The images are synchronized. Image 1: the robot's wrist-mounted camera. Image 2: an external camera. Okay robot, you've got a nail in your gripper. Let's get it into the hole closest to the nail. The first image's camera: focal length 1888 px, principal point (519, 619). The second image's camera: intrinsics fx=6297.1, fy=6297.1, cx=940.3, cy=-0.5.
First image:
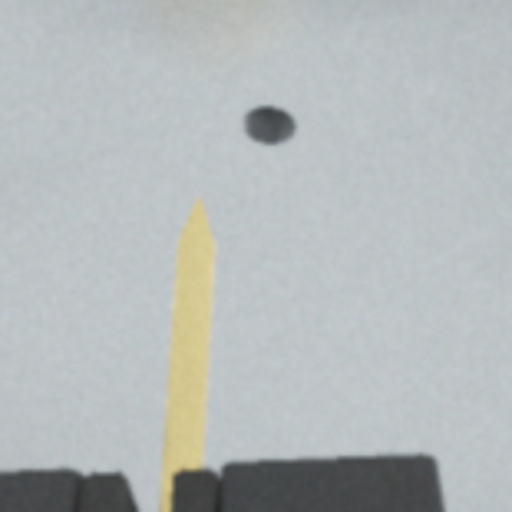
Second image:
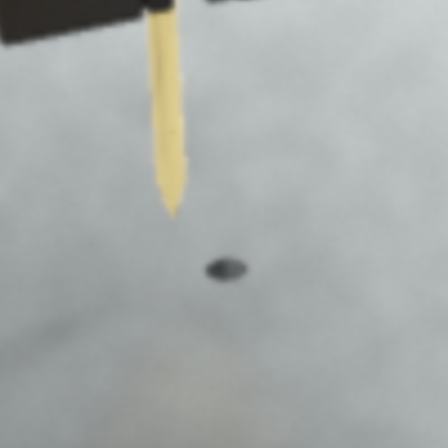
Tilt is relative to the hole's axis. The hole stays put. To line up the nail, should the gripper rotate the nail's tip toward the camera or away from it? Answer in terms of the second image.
Rotate the tip 2° toward the camera.
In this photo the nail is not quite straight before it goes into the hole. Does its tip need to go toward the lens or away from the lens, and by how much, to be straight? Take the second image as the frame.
Toward the lens, 2°
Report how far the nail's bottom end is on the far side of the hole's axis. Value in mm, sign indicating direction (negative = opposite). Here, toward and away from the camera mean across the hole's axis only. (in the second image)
-0.8
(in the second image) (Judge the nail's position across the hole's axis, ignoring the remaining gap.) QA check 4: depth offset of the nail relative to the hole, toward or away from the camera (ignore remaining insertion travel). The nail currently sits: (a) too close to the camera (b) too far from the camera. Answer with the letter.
a
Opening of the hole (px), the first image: (269, 125)
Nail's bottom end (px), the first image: (199, 199)
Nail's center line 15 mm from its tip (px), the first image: (183, 448)
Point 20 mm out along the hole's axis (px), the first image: (253, 439)
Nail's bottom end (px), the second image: (173, 215)
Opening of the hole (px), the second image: (226, 269)
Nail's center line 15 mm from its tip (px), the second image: (162, 27)
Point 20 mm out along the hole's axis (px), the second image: (210, 13)
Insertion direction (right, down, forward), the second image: [0.00, 0.87, 0.50]
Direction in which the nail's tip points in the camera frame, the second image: [-0.02, 0.85, 0.53]
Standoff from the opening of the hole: 5.0 mm
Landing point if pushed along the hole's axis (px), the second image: (177, 279)
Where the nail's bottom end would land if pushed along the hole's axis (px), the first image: (204, 126)
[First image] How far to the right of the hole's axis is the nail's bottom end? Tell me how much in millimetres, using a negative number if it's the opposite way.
-3.3
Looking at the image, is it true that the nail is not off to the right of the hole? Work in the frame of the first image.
Yes
